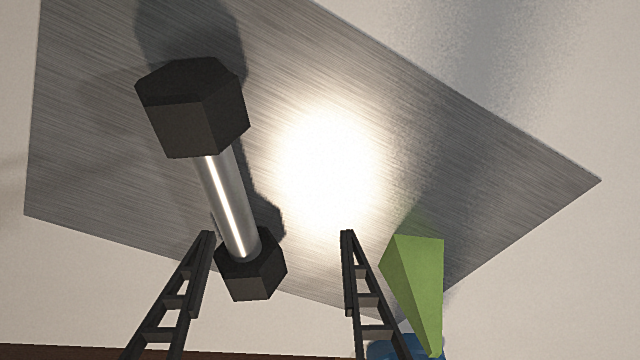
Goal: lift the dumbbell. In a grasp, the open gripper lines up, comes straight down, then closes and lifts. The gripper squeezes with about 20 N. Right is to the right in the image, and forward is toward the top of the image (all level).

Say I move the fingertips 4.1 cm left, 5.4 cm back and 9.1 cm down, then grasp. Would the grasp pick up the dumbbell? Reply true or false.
true

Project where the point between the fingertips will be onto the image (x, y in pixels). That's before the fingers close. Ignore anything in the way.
[231, 183]

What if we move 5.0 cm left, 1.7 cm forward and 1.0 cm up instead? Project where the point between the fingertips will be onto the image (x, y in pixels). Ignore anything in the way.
[118, 226]

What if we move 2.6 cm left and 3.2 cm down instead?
[223, 179]

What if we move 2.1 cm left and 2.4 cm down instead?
[233, 191]

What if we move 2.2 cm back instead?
[282, 268]

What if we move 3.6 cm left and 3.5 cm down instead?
[204, 175]

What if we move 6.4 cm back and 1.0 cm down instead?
[288, 300]

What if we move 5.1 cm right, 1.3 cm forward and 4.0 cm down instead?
[397, 144]
